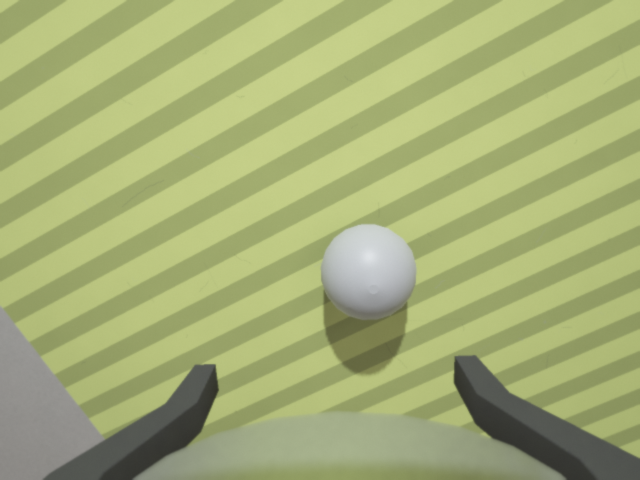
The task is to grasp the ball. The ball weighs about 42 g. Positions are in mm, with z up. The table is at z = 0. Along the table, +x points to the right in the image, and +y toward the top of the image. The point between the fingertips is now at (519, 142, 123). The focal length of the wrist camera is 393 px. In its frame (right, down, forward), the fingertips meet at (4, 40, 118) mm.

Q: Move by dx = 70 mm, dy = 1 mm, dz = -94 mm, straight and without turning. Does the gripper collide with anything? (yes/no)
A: yes
